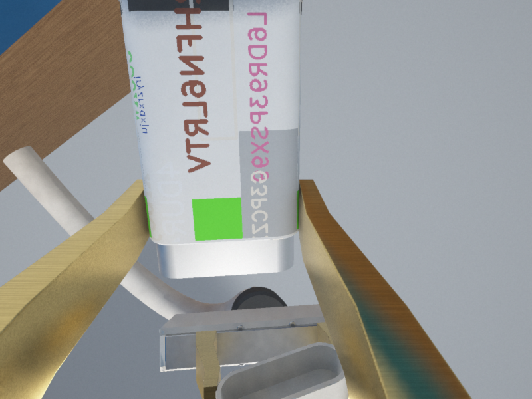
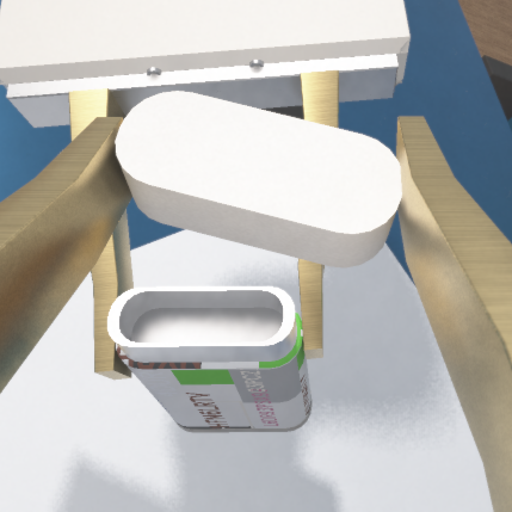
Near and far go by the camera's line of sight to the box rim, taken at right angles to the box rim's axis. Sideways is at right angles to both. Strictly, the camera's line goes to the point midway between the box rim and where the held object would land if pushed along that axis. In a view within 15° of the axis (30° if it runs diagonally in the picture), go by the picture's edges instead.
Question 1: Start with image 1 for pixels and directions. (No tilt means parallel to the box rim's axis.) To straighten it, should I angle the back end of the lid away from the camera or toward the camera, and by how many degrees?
Toward the camera, 3 degrees
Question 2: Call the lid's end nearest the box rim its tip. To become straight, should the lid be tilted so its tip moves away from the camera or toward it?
It should be tilted so its tip moves away from the camera.
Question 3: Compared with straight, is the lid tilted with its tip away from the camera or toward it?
It's tilted with its tip toward the camera.
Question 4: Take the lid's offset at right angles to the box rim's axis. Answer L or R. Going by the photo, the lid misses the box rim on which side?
R
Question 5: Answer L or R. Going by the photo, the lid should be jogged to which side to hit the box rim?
L
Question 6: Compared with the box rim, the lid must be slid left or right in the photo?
Left
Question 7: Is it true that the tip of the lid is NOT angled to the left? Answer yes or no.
no
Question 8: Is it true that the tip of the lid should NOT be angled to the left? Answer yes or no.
yes
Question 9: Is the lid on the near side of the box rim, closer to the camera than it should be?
Yes
